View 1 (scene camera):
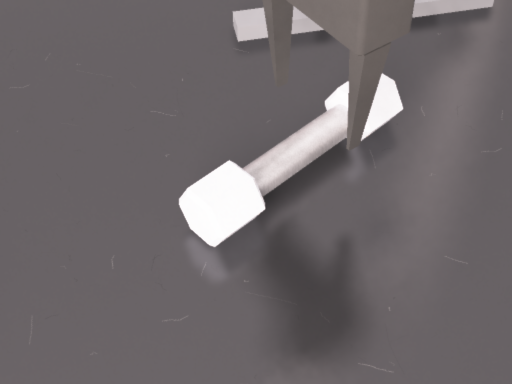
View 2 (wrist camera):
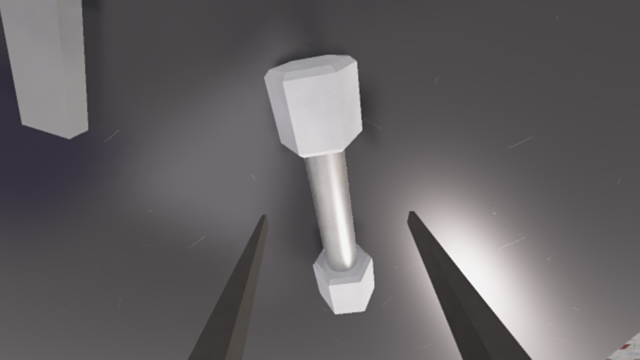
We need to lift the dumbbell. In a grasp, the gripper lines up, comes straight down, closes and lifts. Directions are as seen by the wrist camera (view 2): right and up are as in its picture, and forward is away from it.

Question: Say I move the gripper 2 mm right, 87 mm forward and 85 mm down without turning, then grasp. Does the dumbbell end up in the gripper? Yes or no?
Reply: No

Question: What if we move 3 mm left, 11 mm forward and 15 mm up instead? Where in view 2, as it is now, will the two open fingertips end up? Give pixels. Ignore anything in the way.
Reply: [266, 192] and [397, 189]

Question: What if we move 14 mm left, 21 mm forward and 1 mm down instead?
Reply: [252, 215] and [375, 212]

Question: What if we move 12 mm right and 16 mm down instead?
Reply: [288, 248] and [428, 244]

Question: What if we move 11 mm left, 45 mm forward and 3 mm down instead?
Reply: [264, 215] and [371, 212]

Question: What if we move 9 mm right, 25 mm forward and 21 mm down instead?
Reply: [288, 245] and [408, 242]

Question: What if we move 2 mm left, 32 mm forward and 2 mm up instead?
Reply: [273, 210] and [388, 207]

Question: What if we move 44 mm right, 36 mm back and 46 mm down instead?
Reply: [354, 343] and [541, 338]

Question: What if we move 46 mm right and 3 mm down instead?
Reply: [351, 224] and [491, 221]
